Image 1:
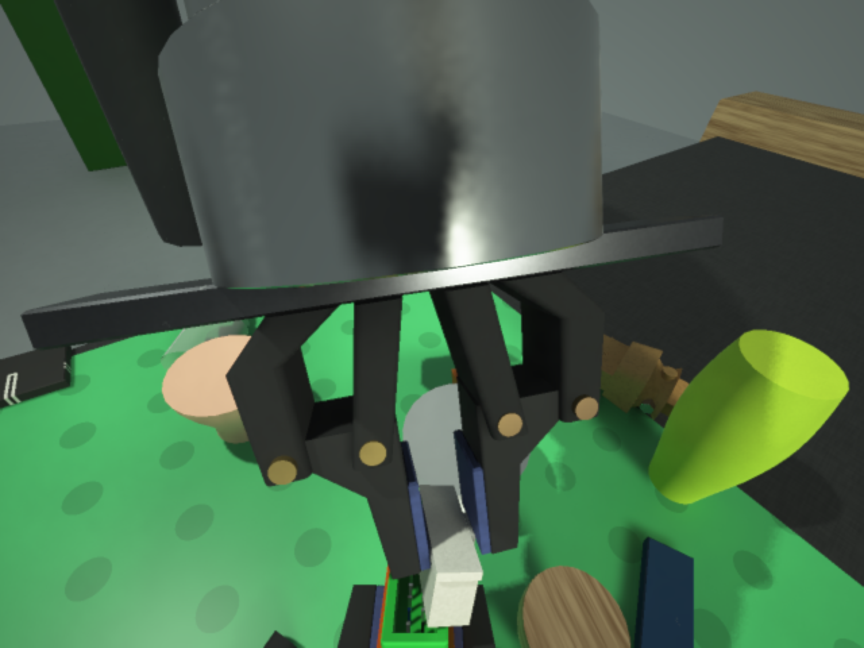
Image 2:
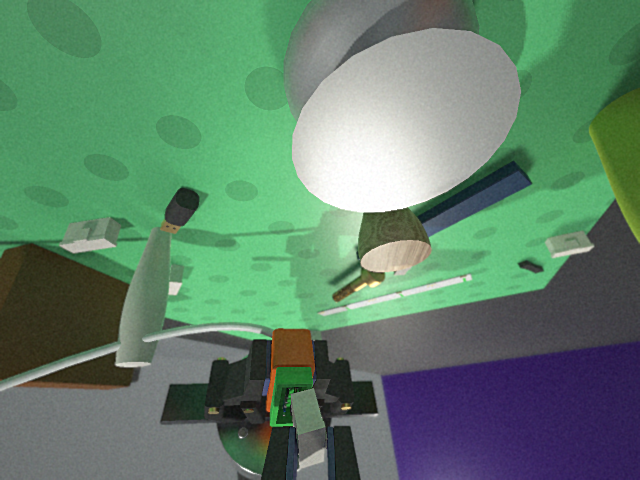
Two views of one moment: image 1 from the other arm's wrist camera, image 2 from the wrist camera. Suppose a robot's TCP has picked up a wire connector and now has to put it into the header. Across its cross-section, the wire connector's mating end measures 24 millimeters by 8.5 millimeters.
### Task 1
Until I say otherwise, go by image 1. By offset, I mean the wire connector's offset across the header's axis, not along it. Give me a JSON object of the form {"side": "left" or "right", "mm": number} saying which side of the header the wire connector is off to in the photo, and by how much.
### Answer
{"side": "right", "mm": 4.7}

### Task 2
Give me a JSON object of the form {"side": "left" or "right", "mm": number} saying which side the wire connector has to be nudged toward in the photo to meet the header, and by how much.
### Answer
{"side": "left", "mm": 4.7}

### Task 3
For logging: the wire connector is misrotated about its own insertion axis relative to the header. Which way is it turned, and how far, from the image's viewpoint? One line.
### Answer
counterclockwise 10 degrees

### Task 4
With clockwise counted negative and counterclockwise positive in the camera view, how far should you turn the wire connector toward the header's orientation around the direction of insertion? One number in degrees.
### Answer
-10°

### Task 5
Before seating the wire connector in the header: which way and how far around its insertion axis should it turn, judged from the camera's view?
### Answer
clockwise 10°

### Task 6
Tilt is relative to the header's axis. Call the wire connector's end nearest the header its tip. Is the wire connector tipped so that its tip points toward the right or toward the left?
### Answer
Its tip points toward the left.

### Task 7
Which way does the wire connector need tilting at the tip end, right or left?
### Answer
Right
